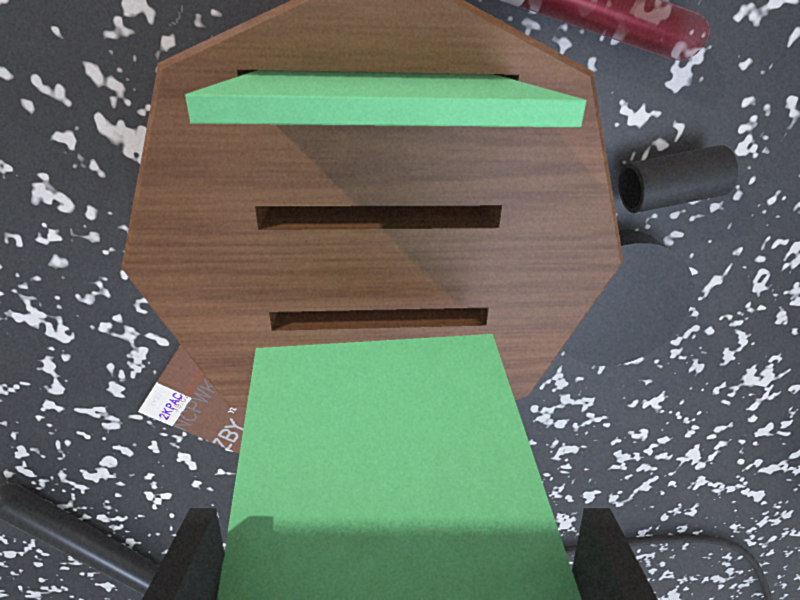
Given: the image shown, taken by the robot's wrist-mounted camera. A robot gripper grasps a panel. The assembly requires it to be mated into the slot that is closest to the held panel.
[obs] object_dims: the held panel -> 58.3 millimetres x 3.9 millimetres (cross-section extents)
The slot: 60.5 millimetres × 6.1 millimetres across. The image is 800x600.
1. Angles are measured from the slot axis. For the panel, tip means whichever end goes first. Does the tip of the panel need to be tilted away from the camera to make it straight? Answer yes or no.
yes
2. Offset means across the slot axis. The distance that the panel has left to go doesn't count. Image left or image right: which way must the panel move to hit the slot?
Image right
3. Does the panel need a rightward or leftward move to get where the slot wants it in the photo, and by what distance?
Rightward, 1.5 mm
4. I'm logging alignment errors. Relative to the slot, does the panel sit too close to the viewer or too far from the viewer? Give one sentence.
It sits too close to the viewer.
